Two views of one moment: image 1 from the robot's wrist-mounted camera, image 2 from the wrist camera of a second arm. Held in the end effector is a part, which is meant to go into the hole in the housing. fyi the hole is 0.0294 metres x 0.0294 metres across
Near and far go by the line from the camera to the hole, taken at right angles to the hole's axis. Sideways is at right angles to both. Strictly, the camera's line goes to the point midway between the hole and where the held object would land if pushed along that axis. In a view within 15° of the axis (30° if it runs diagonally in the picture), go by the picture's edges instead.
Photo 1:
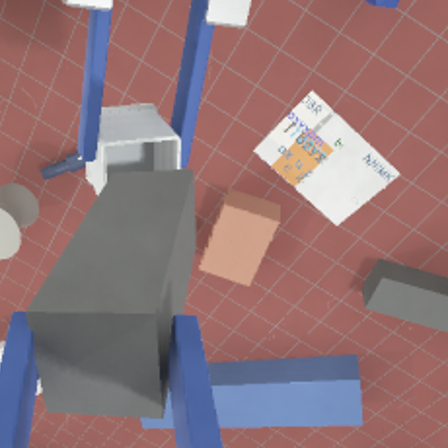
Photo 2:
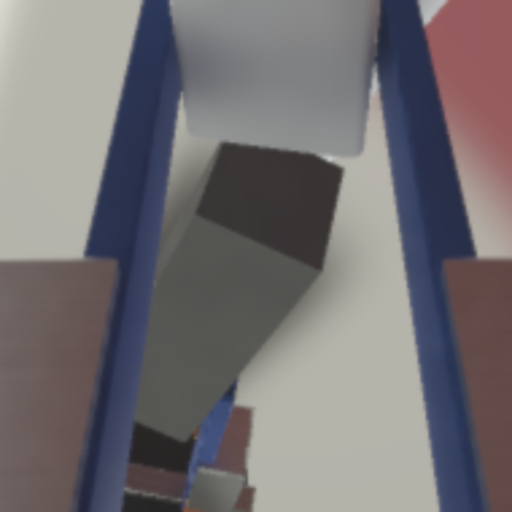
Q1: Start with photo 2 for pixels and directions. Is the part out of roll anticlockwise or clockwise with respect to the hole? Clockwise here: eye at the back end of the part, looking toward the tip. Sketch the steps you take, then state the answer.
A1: Across its tip, its midline runs from (215, 162) to (334, 216)
Matched to the hole, that would run from (214, 165) to (334, 213)
So it's rolled about 4° anticlockwise
So: Anticlockwise
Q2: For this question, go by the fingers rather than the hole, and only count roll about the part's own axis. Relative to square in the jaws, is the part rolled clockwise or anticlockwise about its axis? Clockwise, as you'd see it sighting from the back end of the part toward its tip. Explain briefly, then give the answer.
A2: Across its tip, its midline runs from (215, 162) to (334, 216)
Square in the fingers, that would run from (213, 168) to (335, 209)
So it's rolled about 7° anticlockwise
So: Anticlockwise
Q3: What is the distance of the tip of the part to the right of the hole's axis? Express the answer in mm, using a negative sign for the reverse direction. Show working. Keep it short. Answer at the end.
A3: Tip at (274, 189), hole at (286, 84)
Gap along the axis ≈ 32.7 mm
Pushed straight in, it lands at (272, 85)
Its miss has a component of 14.3 px to the left
Scale that way ≈ 5.22 px/mm
Offset = 14.3 / 5.22 = 2.7 mm
So: -2.7
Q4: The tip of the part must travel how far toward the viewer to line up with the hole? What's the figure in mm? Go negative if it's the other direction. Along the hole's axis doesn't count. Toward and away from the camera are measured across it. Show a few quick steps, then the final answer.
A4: Photo 2: tip at (274, 189), hole at (286, 84)
Photo 1: tip at (155, 210), hole at (142, 178)
Let g be the gap along the axis, d the offset away from photo 2's camera, and s the offset to the right in photo 2
s ≈ -2.7 mm
In photo 2 it looks 22.8 mm out along the axis: 0.69 g - 0.72 d - 0.01 s = 22.8
In photo 1 it looks 11.8 mm out along the axis: 0.41 g + 0.7 d + 0.59 s = 11.8
Solving: g = 32.9 mm, d = -0.1 mm
So: -0.1
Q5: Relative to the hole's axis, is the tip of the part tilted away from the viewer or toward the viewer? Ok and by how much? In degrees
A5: Toward, 1°
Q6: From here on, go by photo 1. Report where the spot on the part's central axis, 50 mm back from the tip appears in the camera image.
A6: (131, 272)
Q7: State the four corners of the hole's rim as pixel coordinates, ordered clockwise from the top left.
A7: (105, 146), (178, 139), (176, 208), (108, 216)
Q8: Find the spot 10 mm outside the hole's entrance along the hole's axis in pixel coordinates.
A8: (147, 187)
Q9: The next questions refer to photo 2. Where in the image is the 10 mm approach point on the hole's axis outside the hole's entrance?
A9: (287, 119)
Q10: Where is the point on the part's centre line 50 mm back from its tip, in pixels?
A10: (204, 298)
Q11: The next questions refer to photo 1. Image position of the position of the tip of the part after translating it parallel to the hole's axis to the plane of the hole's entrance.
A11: (135, 177)
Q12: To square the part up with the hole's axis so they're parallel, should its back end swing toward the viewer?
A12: No
